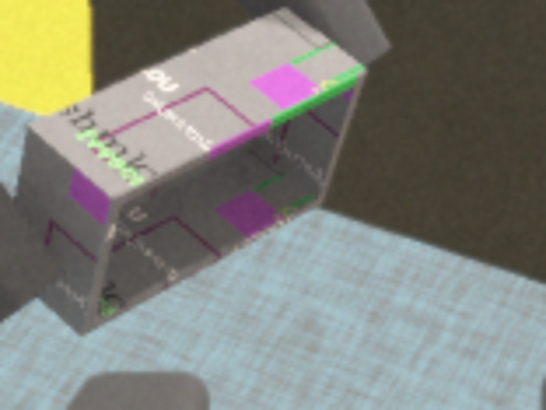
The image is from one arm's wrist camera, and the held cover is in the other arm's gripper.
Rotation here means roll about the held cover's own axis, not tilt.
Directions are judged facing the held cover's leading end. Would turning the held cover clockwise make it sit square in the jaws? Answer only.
no

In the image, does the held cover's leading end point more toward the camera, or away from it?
toward

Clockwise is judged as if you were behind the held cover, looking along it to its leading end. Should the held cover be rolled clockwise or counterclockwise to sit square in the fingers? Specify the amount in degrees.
clockwise, 12 degrees

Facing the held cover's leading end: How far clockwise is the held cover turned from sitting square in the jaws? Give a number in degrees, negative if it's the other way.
12
